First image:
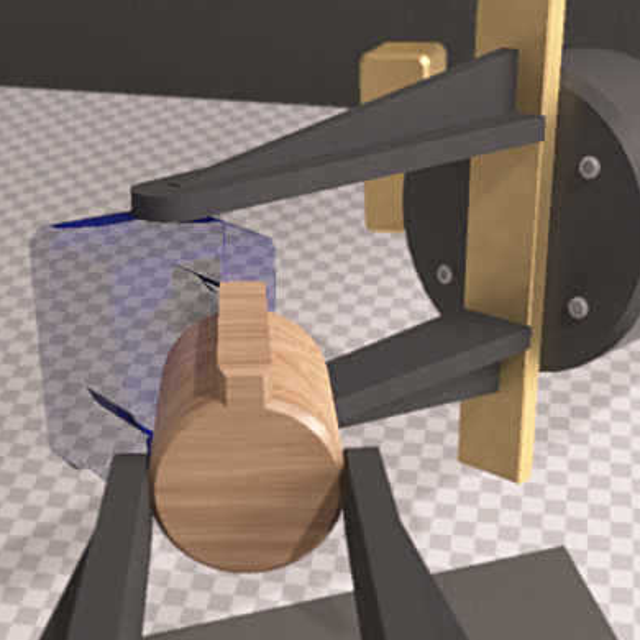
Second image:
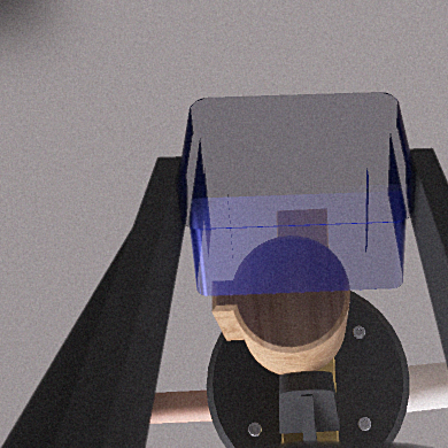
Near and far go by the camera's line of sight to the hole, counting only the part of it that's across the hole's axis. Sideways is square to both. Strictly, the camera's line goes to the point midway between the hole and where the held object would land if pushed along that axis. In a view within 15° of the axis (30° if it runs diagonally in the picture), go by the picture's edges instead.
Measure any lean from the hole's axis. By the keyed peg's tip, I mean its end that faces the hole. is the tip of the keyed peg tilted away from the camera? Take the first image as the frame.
yes
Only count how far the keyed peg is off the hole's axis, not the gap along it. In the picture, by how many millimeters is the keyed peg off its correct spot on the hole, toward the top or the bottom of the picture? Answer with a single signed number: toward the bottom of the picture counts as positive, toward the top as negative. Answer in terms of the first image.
-0.8 mm
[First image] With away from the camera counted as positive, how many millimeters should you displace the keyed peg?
2.9 mm
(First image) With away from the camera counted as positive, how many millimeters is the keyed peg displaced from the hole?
-2.9 mm
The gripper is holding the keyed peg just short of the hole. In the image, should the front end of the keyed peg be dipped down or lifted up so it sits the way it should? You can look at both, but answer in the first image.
down
